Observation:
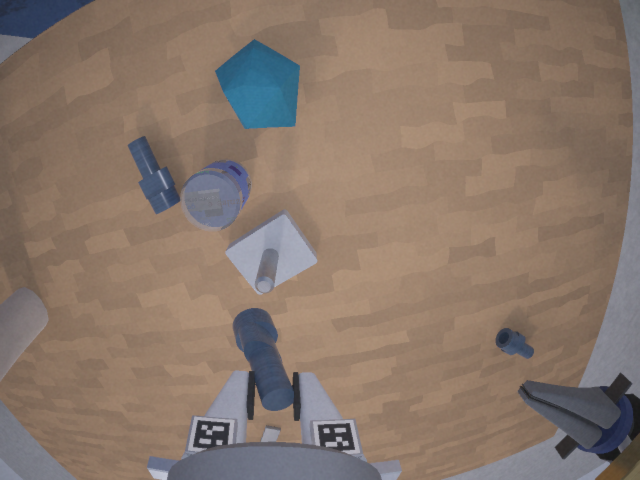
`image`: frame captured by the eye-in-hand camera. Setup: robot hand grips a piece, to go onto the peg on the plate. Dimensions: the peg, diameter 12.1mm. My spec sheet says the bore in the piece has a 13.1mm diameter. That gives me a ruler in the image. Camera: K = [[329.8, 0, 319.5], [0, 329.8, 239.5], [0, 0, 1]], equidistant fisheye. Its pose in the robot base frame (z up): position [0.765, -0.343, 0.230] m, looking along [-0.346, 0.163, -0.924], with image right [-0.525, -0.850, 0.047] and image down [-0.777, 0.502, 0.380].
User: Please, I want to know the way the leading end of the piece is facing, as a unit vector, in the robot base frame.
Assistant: [0.20, 0.25, -0.95]

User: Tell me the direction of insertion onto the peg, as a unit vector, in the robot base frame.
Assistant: [0.00, 0.00, -1.00]

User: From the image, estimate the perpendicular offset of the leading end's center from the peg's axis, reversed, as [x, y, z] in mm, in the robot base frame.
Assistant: [3.7, -7.1, 0.0]

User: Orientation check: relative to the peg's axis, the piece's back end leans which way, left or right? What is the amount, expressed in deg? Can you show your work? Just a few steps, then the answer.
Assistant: Leading end at (252,324)
50 mm back along its center line: (276,392)
If it were straight, that would be at (238,393)
The difference has a component of 36.8 px right
At about 2.36 px/mm, that's 36.8 / 2.36 = 15.6 mm
Its back end leans asin(15.6 / 50) = 18° that way, so its leading end points left
Answer: Right, 18°

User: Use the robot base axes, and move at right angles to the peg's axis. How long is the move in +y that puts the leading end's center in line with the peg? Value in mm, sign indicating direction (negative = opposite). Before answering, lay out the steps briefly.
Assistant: Move right ≈ 2.2 mm, along [-0.73, -0.69, 0.00]
Move away from the camera ≈ -7.7 mm, along [-0.69, 0.73, 0.00]
y: 2.2 × -0.69 + -7.7 × 0.73 = -7.1 mm
Answer: -7.1

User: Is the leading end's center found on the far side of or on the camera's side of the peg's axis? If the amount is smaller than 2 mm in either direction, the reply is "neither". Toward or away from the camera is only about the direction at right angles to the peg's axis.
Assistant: Far side

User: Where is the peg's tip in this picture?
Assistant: (264,286)

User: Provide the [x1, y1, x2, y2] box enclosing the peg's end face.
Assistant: [257, 280, 270, 292]

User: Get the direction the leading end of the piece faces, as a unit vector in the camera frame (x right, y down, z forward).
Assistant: [-0.36, -0.39, 0.85]

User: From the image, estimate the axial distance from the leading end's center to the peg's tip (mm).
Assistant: 28.7 mm

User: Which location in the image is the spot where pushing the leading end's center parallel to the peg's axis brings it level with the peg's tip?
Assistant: (258,296)
